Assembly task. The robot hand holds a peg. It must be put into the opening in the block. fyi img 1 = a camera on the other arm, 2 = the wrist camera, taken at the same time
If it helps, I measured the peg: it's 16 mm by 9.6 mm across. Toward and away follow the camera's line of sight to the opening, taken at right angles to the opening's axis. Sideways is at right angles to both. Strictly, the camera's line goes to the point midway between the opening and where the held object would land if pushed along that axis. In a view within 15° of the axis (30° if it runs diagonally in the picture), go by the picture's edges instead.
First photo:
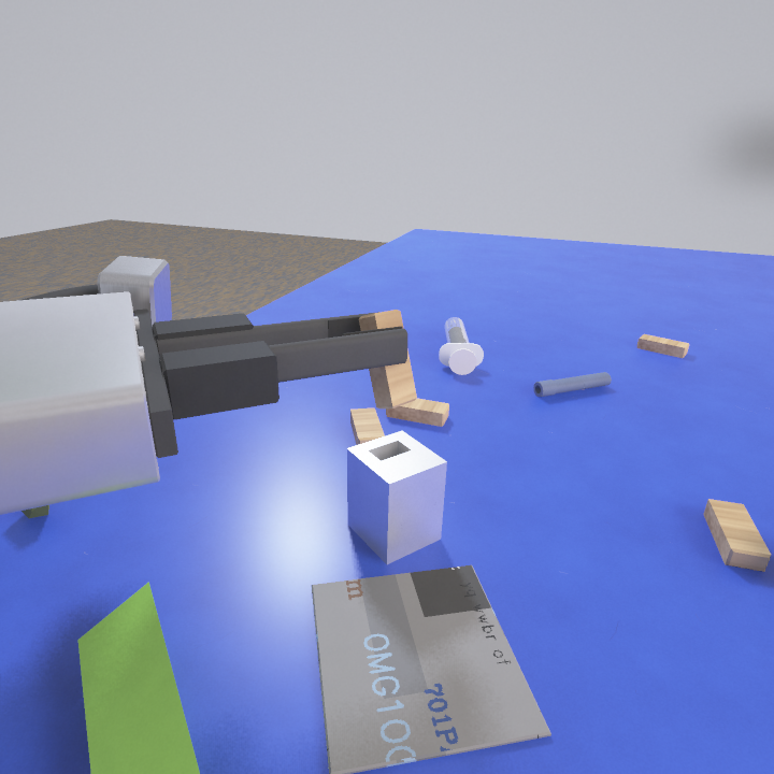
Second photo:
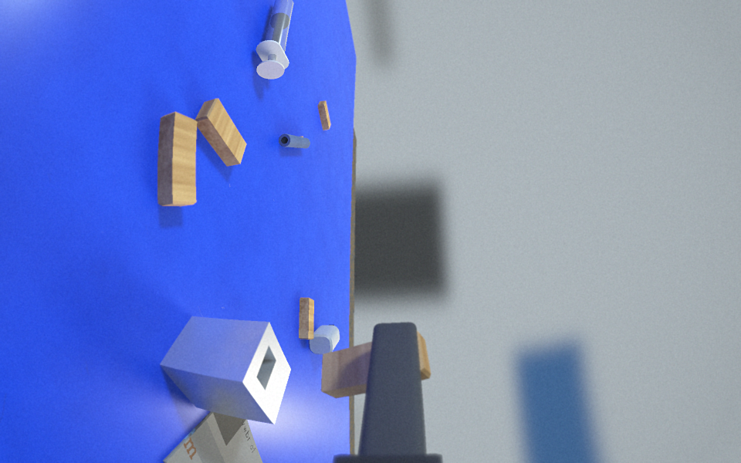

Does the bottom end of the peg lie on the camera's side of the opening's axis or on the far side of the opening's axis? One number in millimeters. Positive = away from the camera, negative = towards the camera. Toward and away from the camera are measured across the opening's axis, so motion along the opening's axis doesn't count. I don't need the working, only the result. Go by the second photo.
3.5
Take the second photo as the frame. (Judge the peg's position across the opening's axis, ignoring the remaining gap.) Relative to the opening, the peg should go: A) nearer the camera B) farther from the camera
A
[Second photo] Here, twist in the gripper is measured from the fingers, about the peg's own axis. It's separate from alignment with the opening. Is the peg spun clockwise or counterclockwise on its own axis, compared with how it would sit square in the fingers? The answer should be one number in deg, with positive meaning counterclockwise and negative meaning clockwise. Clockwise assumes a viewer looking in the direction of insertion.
25
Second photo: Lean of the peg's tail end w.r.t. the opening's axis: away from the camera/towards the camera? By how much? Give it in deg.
18° towards
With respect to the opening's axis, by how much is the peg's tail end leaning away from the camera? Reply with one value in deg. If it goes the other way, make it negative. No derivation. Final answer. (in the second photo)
-18
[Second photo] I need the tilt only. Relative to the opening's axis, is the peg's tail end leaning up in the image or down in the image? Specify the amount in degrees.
12° up
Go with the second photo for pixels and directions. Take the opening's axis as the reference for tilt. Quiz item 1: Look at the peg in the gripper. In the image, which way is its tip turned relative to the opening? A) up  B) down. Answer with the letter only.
B
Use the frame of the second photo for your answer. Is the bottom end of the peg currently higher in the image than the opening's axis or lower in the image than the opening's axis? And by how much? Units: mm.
1.7 mm lower
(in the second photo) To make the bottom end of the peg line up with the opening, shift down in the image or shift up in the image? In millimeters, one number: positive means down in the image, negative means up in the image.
-1.7
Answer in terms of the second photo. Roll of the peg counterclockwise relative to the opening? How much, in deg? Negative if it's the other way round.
14
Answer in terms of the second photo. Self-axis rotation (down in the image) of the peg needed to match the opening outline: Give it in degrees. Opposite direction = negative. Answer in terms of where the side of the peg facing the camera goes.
-14
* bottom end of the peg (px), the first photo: (397, 404)
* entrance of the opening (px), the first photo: (389, 450)
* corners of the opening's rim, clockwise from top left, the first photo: (367, 450), (397, 440), (411, 450), (380, 461)
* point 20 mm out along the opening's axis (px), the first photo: (390, 410)
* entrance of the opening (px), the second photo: (266, 368)
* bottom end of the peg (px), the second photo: (327, 376)
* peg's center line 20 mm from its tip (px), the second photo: (372, 366)
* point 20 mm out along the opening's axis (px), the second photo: (313, 371)
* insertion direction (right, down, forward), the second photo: [-0.99, 0.06, 0.10]
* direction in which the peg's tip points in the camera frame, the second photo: [-0.89, 0.38, 0.26]
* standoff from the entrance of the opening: 24.5 mm
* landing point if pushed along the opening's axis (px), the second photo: (270, 372)
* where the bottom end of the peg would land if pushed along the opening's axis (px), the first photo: (395, 453)
